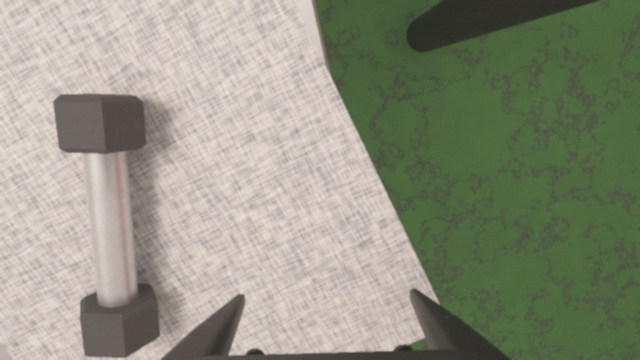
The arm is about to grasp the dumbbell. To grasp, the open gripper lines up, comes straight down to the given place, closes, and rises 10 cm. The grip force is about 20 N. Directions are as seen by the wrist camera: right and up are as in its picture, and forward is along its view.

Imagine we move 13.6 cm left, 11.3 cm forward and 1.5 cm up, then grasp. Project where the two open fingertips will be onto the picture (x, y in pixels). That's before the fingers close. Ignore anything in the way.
(69, 223) and (161, 221)

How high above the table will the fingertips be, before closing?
1.6 cm

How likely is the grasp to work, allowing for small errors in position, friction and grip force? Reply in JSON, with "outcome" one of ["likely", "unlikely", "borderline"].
{"outcome": "likely"}

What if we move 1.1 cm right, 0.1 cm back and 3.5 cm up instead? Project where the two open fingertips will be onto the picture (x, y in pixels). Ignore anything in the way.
(276, 202) and (441, 197)

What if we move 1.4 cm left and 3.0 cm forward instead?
(227, 279) and (363, 275)

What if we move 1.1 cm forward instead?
(250, 290) and (403, 285)

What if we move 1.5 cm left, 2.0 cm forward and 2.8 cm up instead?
(218, 217) and (362, 212)
